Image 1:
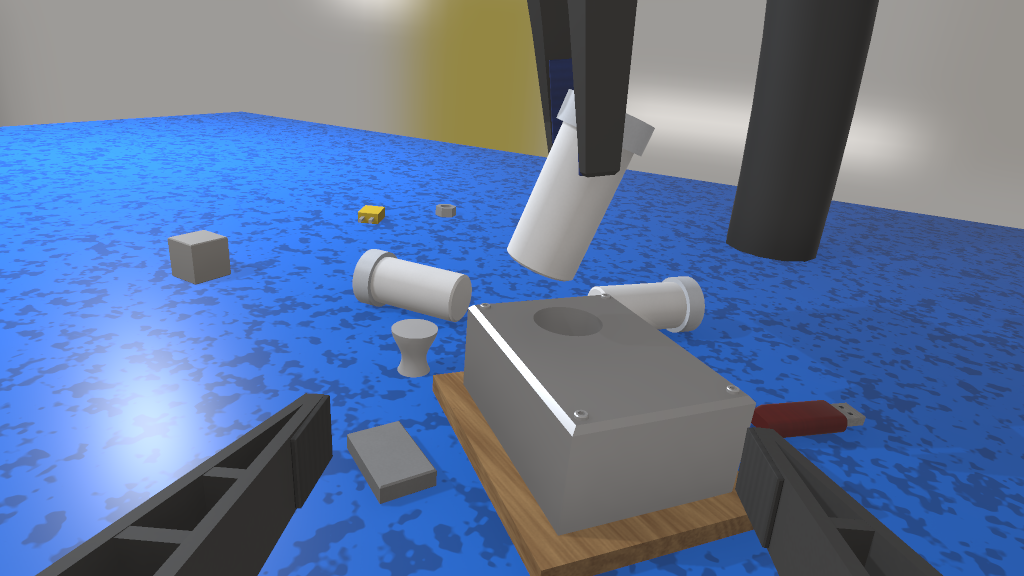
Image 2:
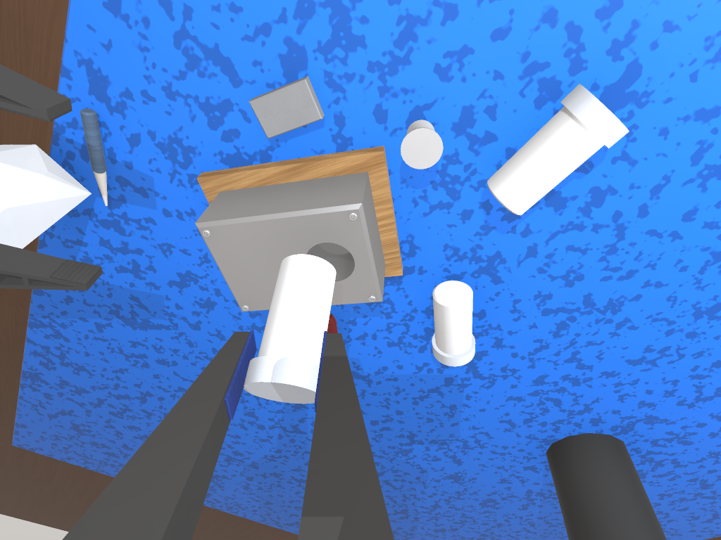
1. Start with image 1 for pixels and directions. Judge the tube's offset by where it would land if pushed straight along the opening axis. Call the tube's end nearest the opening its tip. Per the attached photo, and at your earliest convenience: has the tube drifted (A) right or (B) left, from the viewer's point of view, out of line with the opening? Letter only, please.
B
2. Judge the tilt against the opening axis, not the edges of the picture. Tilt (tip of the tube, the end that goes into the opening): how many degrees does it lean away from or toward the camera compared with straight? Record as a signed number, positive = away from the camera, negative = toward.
-5°
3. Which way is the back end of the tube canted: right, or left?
It's canted right.
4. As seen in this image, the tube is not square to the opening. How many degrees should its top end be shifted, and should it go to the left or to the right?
18 degrees, to the left
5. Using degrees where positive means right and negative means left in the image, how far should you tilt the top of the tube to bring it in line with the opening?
-18°
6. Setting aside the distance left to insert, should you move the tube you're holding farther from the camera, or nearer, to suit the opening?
Farther
